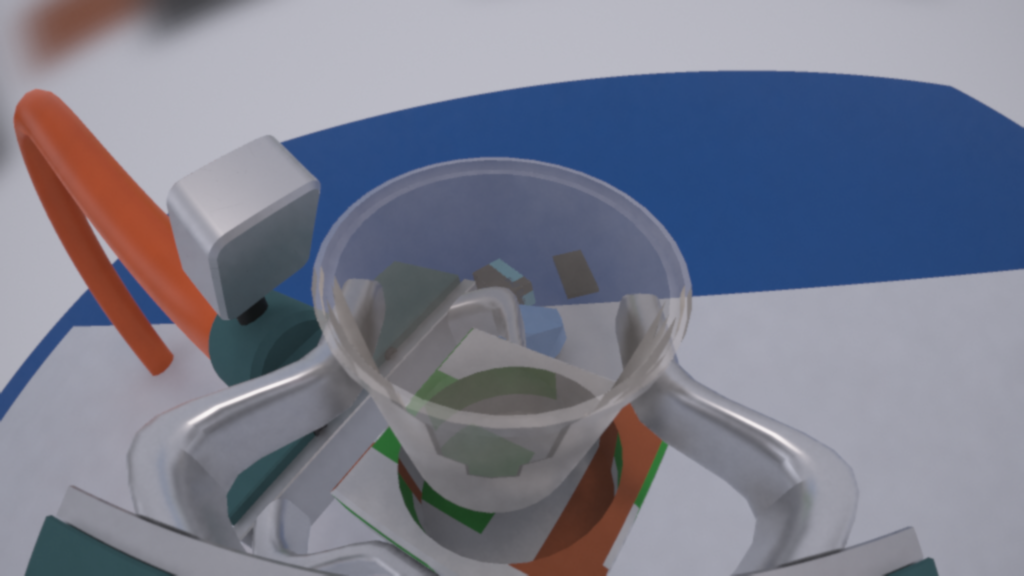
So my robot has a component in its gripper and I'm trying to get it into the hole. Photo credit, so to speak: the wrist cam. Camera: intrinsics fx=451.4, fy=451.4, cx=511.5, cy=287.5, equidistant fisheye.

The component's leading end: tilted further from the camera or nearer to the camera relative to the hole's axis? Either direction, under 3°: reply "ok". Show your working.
If it were straight, the component would be seen about 32° from end-on
It's seen about 26° from end-on
Its rear end leans 32 - 26 = 6° nearer to the camera, so its leading end points further from the camera
Answer: further
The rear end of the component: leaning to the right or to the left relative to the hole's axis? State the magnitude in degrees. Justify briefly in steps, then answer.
Leading end at (493, 432)
50 mm back along its center line: (503, 271)
If it were straight, that would be at (450, 254)
The difference has a component of 47.3 px to the right
At about 6.98 px/mm, that's 47.3 / 6.98 = 6.8 mm
Its rear end leans asin(6.8 / 50) = 8° that way, so its leading end points to the left
Answer: right, 8°
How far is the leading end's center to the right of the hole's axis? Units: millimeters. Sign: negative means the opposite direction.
-1.9
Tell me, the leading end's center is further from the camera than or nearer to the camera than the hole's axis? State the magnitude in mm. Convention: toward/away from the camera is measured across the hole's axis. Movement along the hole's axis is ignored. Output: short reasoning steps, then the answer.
Leading end at (493, 432), hole at (507, 454)
Gap along the axis ≈ 3.4 mm
Pushed straight in, it lands at (495, 439)
Its miss has a component of 16.9 px further from the camera
Scale that way ≈ 3.72 px/mm
Offset = 16.9 / 3.72 = 4.5 mm
Answer: further, 4.5 mm
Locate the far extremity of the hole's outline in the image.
(486, 369)
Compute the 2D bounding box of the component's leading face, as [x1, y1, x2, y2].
[409, 364, 577, 512]
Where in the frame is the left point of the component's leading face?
(410, 445)
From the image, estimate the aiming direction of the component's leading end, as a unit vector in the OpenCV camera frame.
[-0.06, 0.70, 0.71]
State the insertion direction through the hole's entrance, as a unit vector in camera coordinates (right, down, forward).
[0.10, 0.75, 0.65]
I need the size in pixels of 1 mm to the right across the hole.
4.4
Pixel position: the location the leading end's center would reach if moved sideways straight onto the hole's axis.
(506, 447)
